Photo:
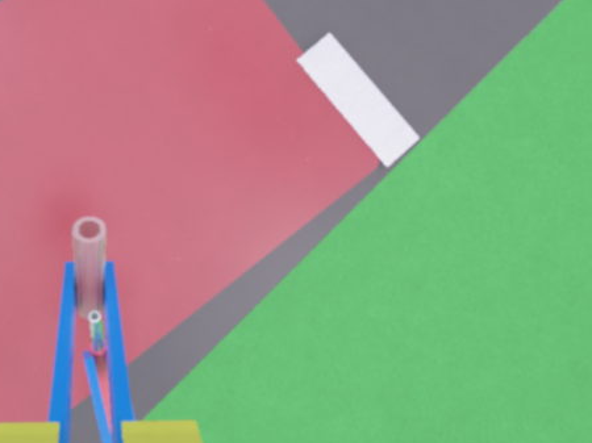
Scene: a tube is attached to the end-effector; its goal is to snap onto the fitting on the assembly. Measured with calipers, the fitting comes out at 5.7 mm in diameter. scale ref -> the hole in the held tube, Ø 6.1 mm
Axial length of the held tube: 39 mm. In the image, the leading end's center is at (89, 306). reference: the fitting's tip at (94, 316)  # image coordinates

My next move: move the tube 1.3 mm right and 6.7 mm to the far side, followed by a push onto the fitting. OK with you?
Not yet. Tilt the tube's back end 4° left, pivoting on its leading end. Then make that move, and push it straight on.

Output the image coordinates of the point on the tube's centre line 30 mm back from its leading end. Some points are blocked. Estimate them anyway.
(89, 250)

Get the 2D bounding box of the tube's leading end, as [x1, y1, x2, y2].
[76, 294, 103, 319]

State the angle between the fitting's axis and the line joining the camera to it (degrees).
27°

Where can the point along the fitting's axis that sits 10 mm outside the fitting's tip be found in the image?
(93, 302)

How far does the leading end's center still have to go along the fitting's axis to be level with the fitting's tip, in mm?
20.1 mm

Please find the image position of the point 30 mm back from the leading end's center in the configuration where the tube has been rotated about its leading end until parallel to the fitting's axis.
(82, 253)

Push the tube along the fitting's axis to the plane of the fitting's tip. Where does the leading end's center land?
(93, 334)
